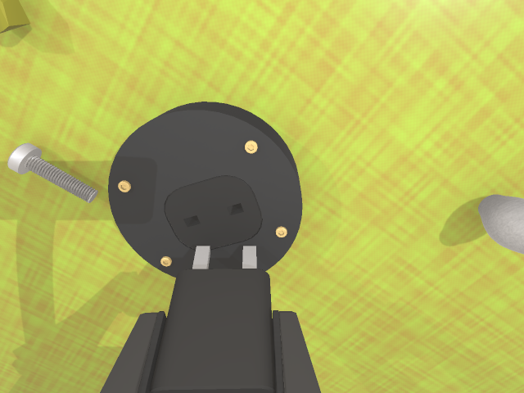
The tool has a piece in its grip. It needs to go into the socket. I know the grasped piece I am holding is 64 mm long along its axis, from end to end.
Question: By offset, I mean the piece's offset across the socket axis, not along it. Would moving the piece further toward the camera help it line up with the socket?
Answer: Yes
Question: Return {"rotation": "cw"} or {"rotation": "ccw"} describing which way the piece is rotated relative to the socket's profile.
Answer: {"rotation": "cw"}
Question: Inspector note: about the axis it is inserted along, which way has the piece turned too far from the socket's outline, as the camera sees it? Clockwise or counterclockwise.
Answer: clockwise
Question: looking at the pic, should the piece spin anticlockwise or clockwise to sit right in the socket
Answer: anticlockwise
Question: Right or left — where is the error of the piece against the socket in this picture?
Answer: Right
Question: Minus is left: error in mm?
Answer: 11 mm
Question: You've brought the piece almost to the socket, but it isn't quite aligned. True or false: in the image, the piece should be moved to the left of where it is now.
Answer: True
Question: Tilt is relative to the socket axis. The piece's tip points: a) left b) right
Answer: a
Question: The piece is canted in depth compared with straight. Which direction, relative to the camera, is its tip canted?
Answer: Toward the camera
